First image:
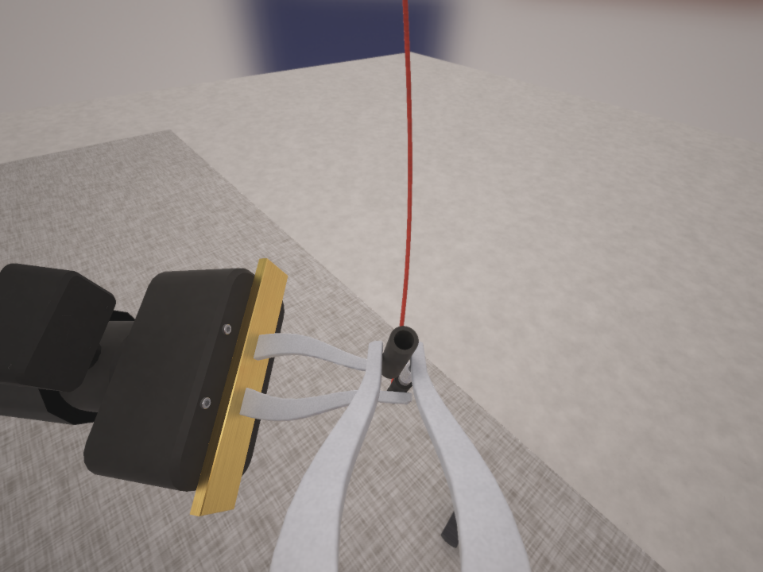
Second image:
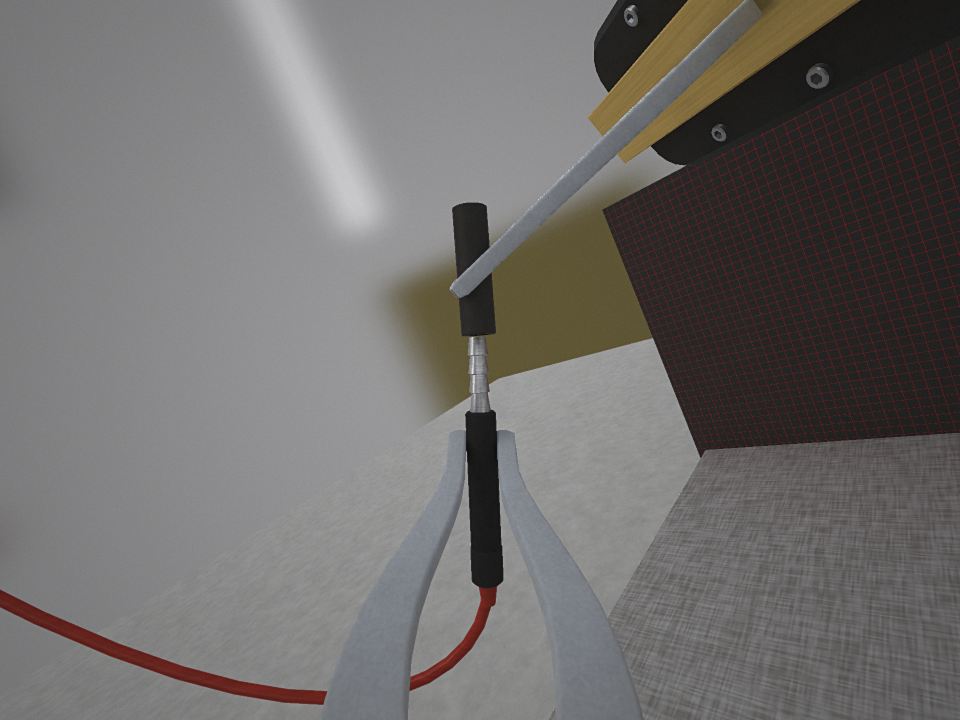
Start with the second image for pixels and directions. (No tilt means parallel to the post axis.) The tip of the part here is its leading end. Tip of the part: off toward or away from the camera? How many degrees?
Toward, 2°

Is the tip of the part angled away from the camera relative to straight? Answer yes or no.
no

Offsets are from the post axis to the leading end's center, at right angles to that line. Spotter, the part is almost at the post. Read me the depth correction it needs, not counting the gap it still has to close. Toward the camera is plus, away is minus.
-8 mm

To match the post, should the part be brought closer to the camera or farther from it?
Farther

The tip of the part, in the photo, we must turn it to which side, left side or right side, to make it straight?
left
